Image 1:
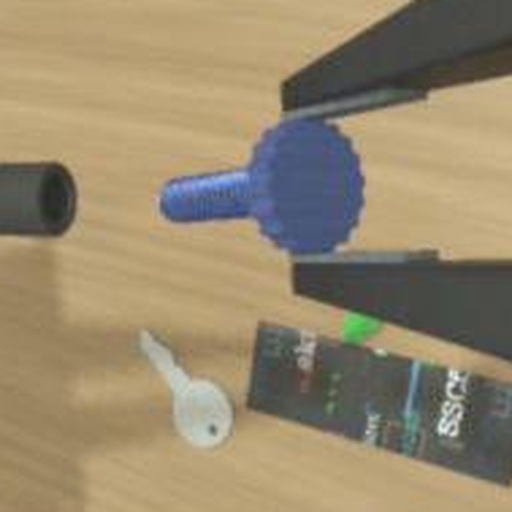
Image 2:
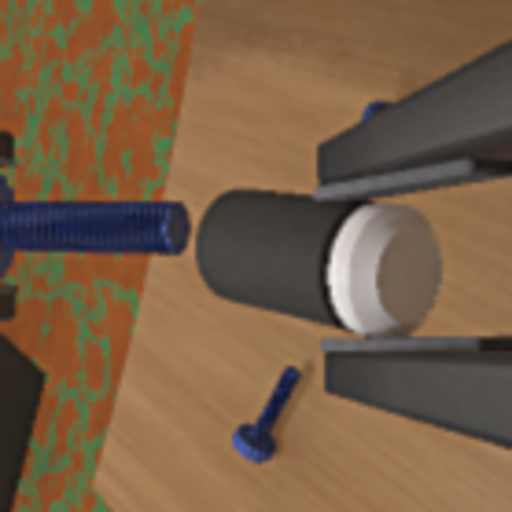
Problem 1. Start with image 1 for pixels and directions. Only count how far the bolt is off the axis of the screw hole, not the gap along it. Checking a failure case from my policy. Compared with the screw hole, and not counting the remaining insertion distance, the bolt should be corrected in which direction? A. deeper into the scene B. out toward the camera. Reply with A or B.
B

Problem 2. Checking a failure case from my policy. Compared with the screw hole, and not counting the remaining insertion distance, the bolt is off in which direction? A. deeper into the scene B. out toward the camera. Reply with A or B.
A

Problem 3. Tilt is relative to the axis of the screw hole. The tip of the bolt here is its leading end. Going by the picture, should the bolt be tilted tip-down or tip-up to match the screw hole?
tip-up

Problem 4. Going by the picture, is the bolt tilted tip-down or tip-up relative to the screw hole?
tip-down

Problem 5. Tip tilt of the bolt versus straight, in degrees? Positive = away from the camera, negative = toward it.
+30.1°

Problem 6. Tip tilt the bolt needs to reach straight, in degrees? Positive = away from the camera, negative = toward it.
-30.1°
